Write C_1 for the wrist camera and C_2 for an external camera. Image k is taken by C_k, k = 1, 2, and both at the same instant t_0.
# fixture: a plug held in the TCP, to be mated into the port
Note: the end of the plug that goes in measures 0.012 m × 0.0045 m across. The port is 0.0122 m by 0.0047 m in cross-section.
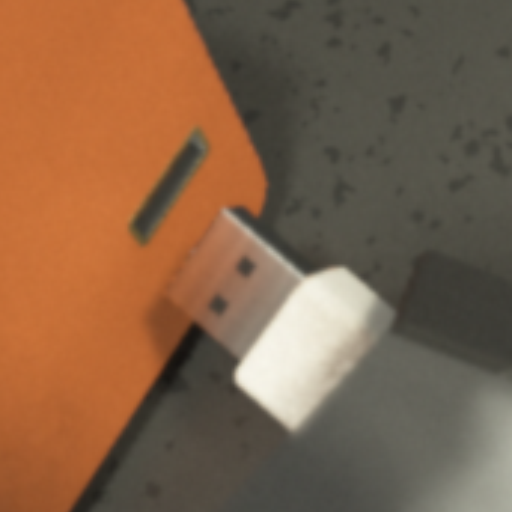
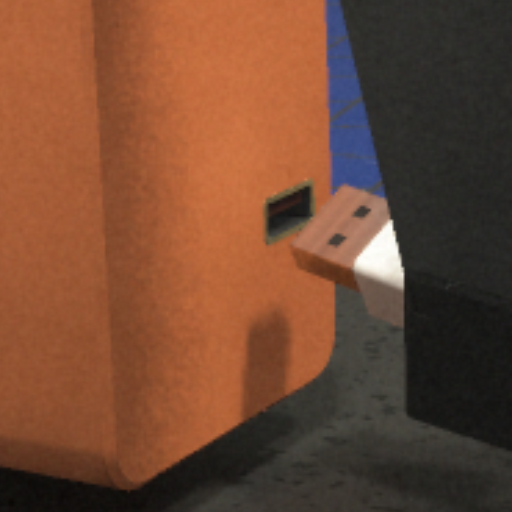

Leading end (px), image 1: (202, 248)
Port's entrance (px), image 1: (170, 186)
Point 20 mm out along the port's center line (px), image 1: (329, 265)
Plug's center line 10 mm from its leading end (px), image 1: (272, 308)
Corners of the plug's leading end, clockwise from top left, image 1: (221, 206), (242, 202), (183, 287), (161, 293)
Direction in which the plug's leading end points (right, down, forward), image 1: [-0.76, -0.64, 0.06]
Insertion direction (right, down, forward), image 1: [-0.89, -0.43, 0.15]
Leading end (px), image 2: (319, 225)
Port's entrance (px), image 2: (289, 211)
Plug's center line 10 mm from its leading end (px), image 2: (380, 248)
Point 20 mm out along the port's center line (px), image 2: (427, 225)
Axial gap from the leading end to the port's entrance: 6.9 mm
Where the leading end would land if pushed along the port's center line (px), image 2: (273, 220)
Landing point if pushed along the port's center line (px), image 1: (147, 220)
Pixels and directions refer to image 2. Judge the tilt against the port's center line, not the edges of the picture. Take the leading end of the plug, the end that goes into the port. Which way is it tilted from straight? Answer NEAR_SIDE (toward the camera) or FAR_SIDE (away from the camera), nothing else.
FAR_SIDE
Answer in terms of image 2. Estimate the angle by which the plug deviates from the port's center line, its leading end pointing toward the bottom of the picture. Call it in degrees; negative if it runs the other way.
-12
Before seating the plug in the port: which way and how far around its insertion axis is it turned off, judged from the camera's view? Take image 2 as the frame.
counterclockwise 33°
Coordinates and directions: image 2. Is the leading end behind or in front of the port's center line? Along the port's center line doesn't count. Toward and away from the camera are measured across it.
In front
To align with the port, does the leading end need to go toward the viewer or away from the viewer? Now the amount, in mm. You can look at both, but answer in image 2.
4.3 mm away
